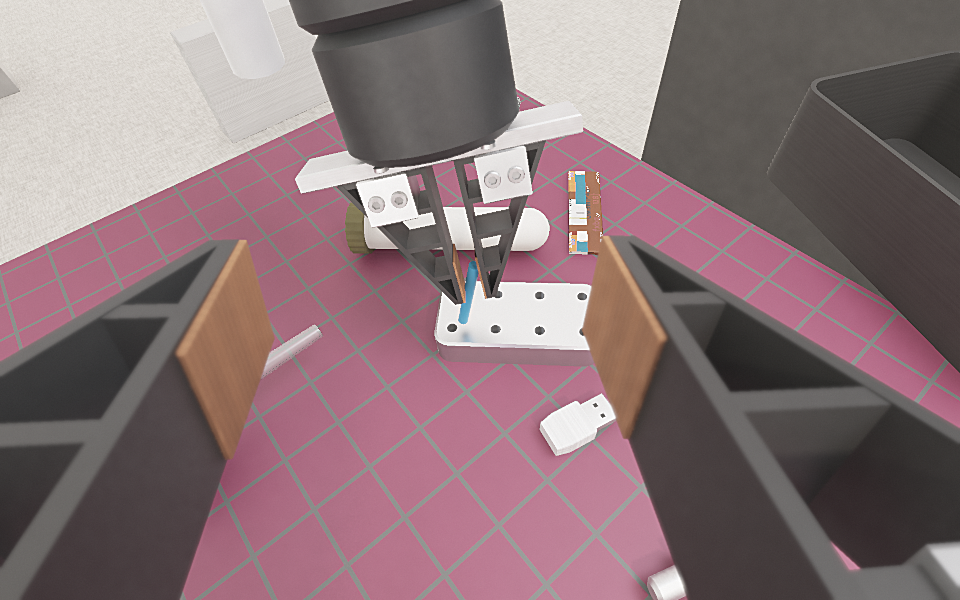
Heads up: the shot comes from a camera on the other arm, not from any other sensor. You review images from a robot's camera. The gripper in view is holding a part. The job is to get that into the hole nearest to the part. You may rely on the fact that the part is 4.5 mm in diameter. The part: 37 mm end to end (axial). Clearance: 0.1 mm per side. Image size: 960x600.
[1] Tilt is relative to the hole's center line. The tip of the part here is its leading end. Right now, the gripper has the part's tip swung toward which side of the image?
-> Left

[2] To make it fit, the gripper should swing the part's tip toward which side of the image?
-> Right

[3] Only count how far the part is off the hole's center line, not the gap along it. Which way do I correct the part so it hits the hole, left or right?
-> left

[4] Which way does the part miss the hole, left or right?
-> right

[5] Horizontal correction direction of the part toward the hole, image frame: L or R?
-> L
